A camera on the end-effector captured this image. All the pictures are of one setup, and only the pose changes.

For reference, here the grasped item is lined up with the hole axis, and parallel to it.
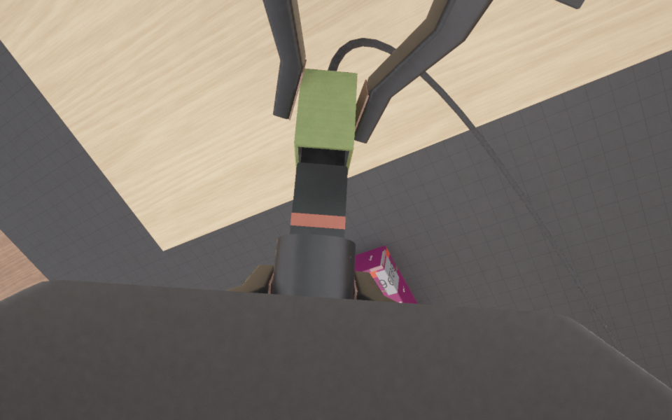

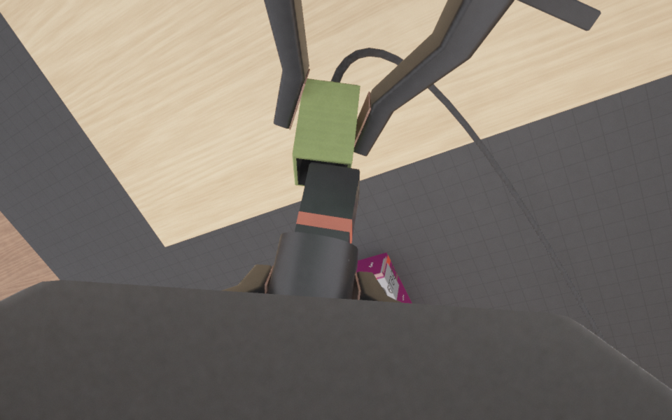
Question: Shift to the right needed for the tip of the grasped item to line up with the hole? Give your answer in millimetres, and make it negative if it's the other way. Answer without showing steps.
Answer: -5.6

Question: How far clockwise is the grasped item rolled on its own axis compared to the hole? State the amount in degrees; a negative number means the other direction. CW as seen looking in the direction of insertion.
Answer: -6

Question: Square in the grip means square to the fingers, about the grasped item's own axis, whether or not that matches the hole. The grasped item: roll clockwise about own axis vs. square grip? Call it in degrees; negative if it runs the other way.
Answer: -6
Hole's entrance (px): [321, 175]
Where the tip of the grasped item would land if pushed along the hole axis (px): [336, 177]

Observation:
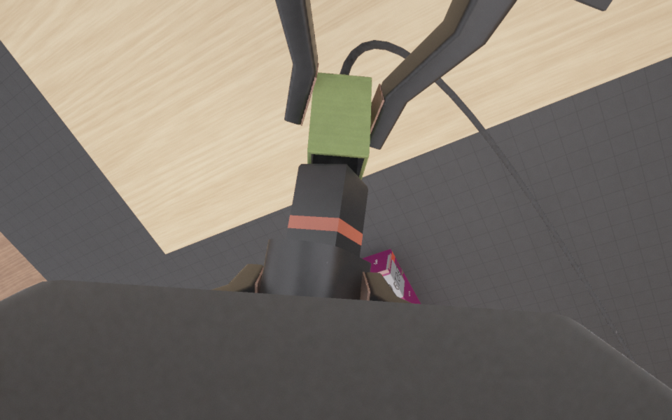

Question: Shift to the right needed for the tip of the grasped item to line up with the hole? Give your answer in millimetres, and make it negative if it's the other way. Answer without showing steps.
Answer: -0.1

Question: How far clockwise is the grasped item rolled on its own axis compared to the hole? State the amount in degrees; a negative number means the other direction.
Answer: -24

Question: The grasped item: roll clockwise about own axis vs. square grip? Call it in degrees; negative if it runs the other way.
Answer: -25

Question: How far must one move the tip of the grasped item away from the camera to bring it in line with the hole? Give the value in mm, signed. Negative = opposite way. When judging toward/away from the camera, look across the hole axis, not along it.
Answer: 0.0
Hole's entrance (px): [335, 170]
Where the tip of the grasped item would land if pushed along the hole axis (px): [336, 171]

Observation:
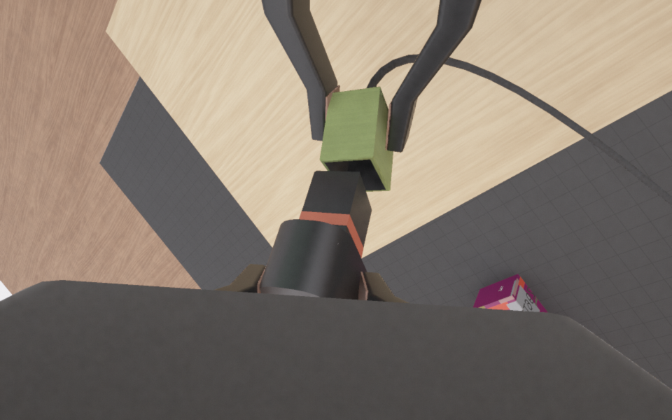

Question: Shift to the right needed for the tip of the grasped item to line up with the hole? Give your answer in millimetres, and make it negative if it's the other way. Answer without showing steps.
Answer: 3.7

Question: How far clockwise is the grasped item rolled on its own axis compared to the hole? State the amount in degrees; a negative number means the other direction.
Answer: 4

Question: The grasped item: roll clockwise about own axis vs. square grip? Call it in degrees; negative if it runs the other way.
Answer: -19

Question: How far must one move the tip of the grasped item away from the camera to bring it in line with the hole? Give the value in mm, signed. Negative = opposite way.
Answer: -1.5
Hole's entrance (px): [356, 176]
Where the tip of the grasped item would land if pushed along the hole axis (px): [346, 177]

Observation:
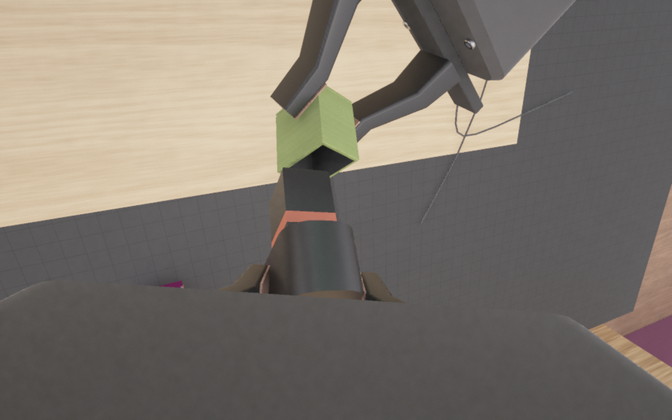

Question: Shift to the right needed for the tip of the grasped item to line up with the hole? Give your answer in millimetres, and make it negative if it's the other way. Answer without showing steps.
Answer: 8.3

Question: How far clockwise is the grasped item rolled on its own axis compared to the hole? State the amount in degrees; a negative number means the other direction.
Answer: -26

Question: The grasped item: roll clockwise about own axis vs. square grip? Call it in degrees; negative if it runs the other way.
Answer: 15

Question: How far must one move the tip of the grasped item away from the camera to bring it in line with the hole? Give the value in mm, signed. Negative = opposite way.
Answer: 3.3
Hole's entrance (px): [318, 166]
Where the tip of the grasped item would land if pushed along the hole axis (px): [296, 163]

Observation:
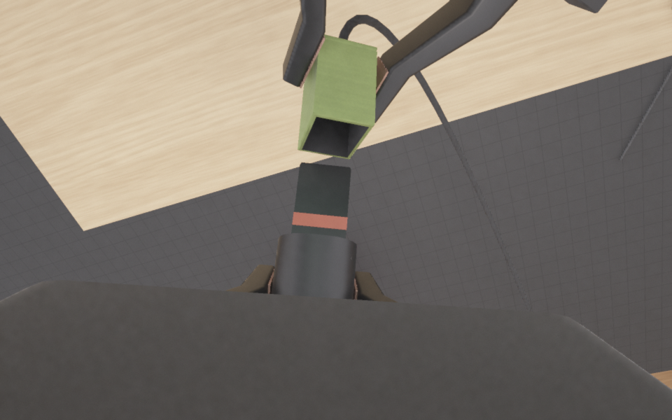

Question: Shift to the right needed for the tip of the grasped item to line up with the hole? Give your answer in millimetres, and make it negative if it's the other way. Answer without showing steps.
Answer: 2.1

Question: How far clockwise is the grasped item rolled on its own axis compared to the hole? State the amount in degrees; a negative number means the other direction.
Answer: -12

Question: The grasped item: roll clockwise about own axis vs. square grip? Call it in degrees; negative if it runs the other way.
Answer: 0

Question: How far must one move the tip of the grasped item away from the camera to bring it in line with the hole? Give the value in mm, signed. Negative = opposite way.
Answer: -11.7
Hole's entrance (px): [333, 139]
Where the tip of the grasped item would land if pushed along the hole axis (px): [326, 154]
